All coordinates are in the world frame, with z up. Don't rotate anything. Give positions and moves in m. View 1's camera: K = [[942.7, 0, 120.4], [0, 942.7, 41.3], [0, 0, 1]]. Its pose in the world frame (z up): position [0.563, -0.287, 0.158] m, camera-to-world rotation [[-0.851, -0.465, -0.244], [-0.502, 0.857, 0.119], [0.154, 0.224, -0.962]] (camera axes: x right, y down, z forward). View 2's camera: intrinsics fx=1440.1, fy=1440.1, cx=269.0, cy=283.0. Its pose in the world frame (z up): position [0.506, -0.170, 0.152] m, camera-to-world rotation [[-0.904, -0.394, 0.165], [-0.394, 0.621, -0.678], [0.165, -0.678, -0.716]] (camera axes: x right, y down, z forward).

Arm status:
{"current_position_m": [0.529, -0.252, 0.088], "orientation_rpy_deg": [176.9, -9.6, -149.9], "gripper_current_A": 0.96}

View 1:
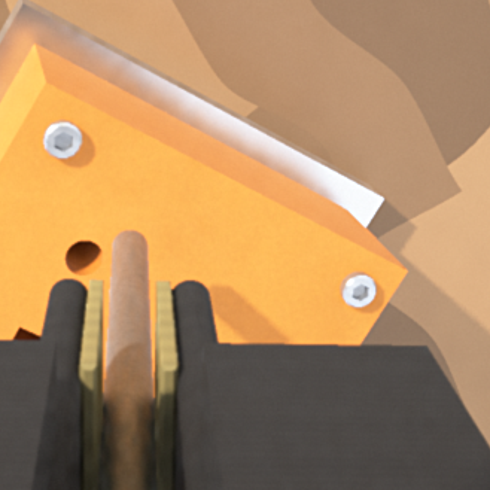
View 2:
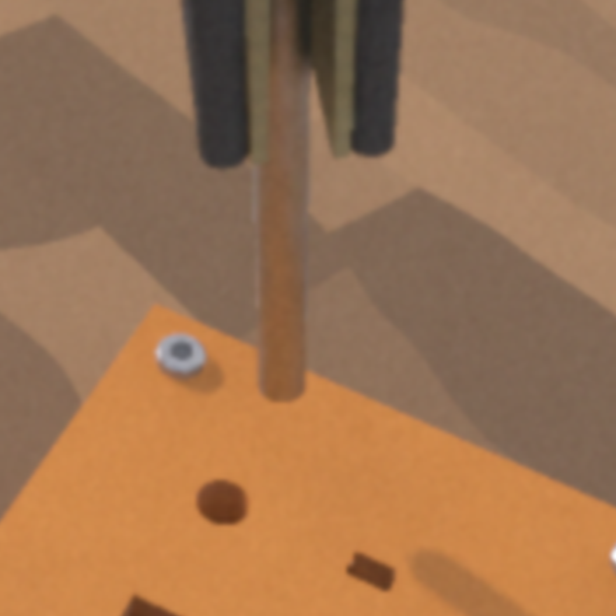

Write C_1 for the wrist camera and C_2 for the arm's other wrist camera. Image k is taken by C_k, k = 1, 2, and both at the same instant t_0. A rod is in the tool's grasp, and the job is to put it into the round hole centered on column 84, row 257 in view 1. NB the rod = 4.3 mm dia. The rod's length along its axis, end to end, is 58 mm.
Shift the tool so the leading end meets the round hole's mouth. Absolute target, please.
[0.530, -0.245, 0.078]
